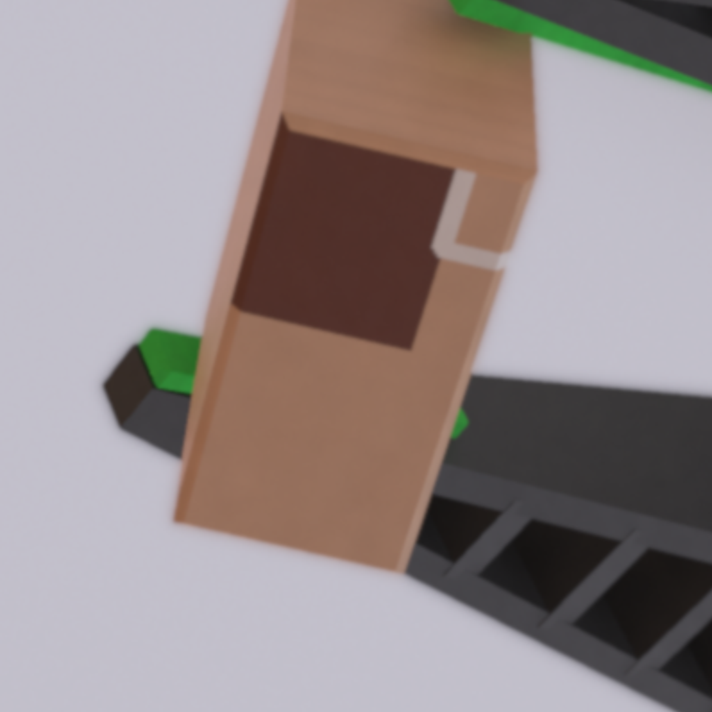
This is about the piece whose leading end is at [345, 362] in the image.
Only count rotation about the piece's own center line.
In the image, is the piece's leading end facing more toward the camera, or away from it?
toward

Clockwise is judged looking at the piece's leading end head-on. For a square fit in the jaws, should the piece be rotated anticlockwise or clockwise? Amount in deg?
20.5° clockwise

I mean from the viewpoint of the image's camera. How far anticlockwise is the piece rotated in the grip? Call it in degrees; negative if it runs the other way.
20.5
